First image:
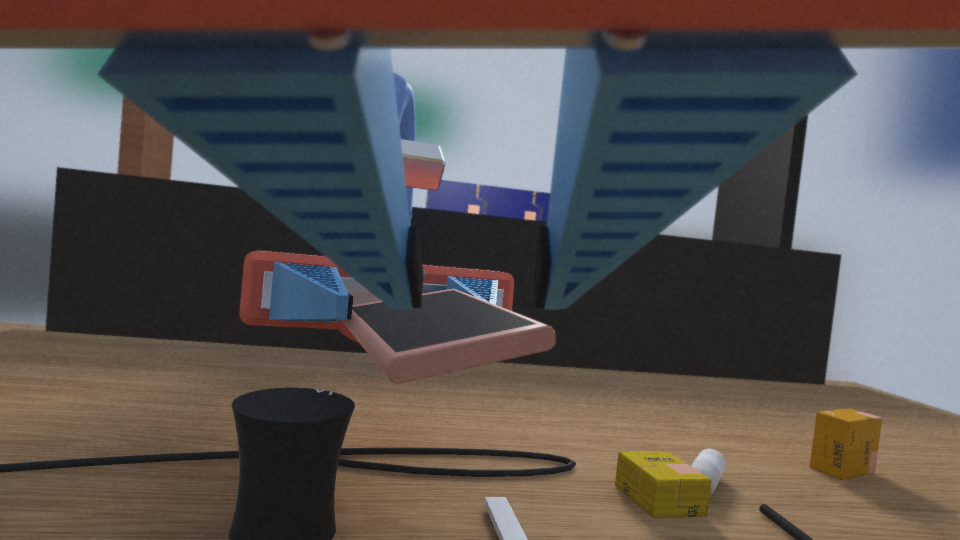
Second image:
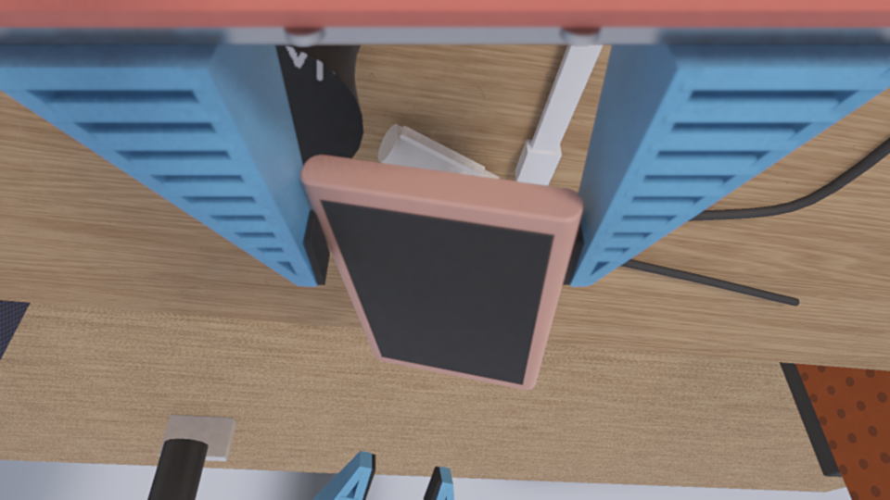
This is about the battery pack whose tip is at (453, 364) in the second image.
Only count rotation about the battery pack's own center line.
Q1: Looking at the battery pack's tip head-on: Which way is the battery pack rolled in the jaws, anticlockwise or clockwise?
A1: anticlockwise
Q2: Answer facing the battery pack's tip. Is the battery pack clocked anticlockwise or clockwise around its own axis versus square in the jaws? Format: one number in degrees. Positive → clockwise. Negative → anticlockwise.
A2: -13
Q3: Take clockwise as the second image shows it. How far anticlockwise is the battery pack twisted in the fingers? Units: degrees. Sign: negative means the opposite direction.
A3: -13
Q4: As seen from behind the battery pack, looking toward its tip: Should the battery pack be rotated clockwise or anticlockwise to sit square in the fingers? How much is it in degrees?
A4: 13° anticlockwise
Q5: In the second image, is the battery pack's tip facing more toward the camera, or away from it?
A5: away
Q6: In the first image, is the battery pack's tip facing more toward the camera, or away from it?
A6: toward
